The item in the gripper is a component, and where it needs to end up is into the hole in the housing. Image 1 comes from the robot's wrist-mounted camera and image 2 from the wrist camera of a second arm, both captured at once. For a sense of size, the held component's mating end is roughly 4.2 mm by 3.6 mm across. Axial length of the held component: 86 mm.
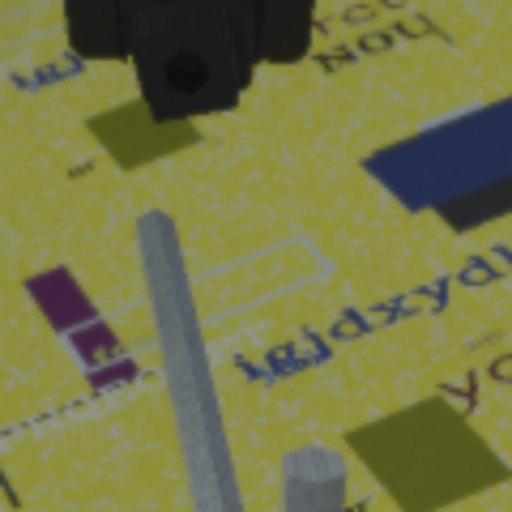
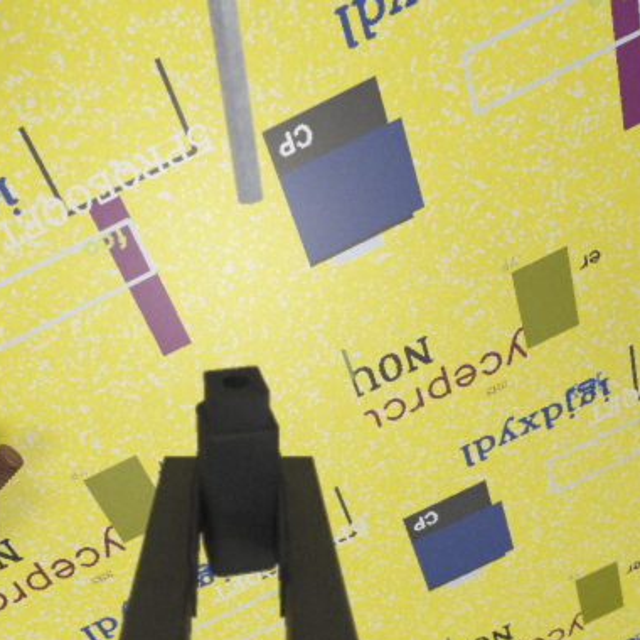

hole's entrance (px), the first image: [186, 72]
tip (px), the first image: [154, 227]
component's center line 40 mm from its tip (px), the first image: [207, 462]
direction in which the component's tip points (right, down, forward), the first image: [-0.15, -0.64, 0.75]
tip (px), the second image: [251, 200]
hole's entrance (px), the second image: [236, 382]
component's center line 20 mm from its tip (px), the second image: [229, 51]
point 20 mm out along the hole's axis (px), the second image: [234, 263]
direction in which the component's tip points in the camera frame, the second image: [0.15, 0.78, 0.60]
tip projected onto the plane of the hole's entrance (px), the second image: [252, 377]
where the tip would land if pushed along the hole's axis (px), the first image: [162, 86]
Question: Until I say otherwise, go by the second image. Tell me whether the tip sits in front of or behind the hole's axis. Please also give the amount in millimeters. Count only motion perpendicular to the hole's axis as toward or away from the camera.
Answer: behind, 1.6 mm
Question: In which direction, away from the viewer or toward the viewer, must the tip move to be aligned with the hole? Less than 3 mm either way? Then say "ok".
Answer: ok
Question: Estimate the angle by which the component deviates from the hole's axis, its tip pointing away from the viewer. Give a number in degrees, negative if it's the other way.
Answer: +1
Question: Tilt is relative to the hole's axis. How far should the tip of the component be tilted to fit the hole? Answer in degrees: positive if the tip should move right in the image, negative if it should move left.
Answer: -8°
